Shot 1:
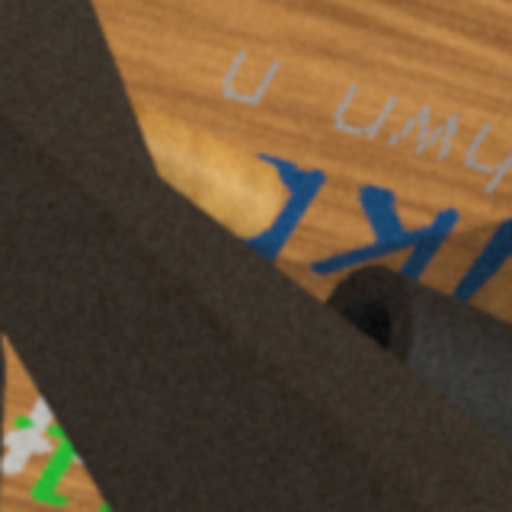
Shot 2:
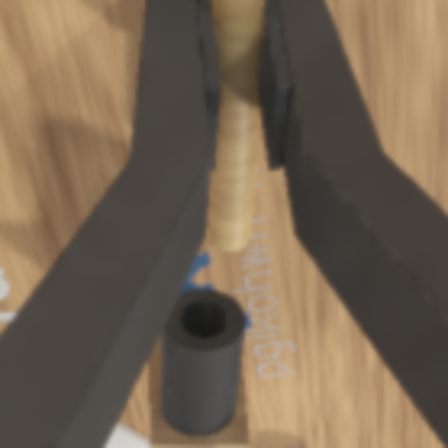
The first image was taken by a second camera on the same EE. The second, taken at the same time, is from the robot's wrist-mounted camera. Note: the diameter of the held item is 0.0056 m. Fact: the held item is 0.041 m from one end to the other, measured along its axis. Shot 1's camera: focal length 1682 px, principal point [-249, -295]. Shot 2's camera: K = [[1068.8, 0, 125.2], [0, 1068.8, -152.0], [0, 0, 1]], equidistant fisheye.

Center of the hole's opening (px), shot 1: [360, 338]
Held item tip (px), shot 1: [263, 204]
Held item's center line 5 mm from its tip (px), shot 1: [204, 175]
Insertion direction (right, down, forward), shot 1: [0.88, 0.43, 0.18]
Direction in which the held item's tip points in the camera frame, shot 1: [0.89, 0.45, 0.12]
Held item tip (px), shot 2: [228, 239]
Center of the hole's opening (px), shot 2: [204, 319]
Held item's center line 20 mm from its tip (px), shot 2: [233, 114]
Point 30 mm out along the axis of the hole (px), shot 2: [214, 147]
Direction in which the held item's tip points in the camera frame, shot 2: [0.02, 0.93, 0.37]
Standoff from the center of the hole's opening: 8.7 mm
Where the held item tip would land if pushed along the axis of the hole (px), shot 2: [224, 284]
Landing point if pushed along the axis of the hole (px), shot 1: [361, 248]
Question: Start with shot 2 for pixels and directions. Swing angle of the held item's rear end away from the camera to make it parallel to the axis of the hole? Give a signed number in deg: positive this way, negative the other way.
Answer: -4
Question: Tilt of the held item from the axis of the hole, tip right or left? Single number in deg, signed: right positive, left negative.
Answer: 1
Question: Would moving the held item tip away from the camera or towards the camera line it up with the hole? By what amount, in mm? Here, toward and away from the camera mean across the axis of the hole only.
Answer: 6.3 mm towards
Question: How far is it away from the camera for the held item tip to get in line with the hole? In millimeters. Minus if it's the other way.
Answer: -6.3
